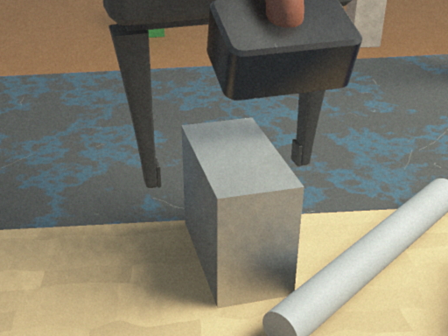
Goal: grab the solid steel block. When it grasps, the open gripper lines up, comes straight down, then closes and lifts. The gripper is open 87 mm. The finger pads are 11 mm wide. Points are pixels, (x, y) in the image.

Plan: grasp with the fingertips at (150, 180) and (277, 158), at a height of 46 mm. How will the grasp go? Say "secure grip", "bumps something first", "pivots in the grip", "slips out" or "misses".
pivots in the grip
